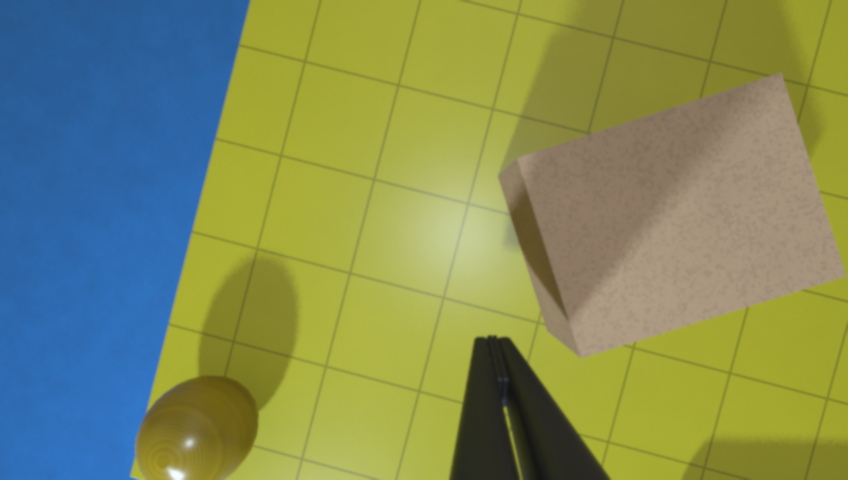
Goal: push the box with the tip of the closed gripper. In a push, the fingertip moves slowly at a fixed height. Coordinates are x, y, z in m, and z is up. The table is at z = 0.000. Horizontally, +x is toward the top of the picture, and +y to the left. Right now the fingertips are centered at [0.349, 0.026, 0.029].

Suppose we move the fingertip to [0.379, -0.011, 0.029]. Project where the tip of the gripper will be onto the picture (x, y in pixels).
[591, 268]

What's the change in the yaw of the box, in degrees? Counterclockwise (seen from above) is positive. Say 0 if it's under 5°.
0
